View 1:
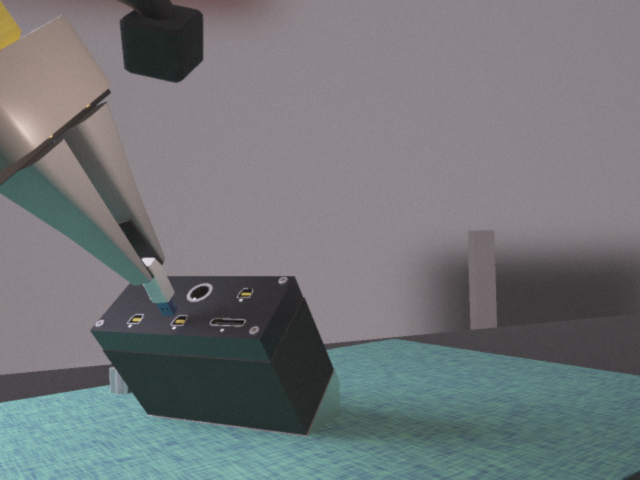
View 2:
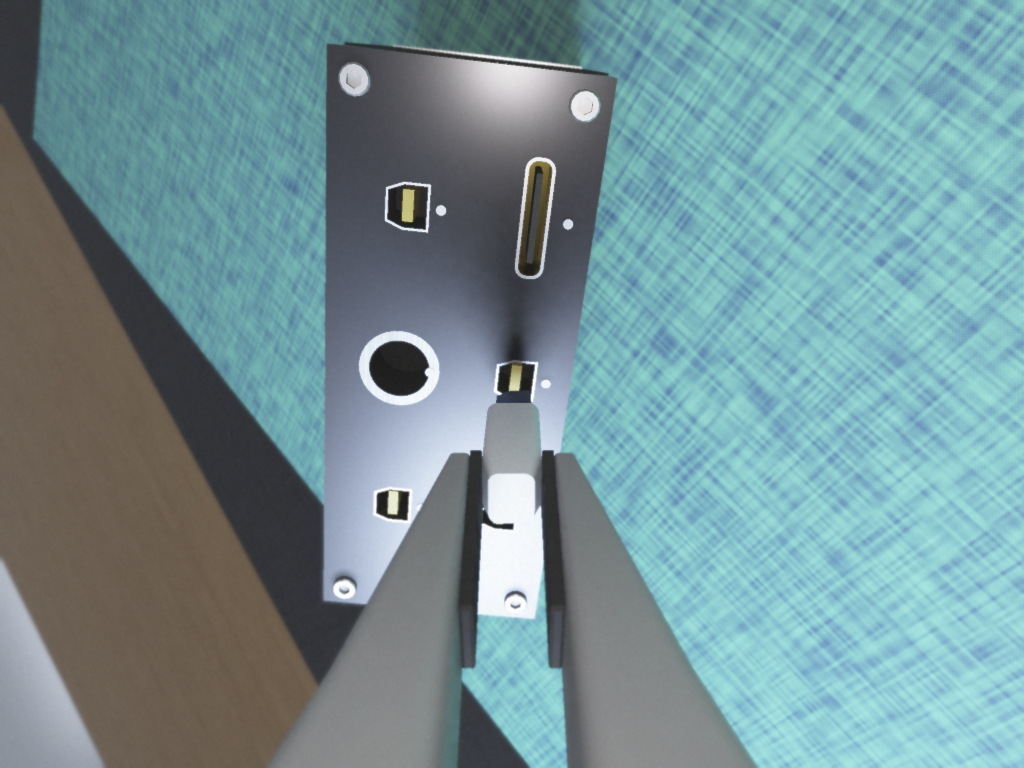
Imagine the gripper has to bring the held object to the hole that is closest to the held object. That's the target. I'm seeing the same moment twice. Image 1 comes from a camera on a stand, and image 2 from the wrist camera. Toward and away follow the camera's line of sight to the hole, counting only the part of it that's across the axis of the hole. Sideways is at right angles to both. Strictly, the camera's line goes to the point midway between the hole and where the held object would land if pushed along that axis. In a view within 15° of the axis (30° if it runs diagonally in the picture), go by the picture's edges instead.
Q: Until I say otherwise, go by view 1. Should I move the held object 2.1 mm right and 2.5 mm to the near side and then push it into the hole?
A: No. Swing the held object's tail end 3° left, pivoting on its tip. Roll it 6° clockwise, as seen from its tail end. Then make that move, and guide it straight in.
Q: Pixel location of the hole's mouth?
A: (179, 320)
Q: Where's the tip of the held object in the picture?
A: (170, 312)
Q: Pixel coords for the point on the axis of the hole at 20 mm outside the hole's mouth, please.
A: (166, 296)
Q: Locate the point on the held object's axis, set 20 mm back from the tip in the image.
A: (158, 287)
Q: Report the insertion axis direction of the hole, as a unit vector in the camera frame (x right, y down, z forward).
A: [0.29, 0.79, 0.54]
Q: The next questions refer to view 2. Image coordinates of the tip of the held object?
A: (513, 407)
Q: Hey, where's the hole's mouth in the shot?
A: (515, 380)
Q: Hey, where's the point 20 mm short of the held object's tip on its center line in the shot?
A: (512, 447)
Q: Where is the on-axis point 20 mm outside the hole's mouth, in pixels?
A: (515, 421)
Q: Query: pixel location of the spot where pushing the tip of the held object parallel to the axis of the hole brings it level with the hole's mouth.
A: (513, 393)
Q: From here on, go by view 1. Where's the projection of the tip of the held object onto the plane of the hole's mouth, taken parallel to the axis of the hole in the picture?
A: (175, 320)
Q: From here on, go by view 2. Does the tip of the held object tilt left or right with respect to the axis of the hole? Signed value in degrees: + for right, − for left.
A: 1
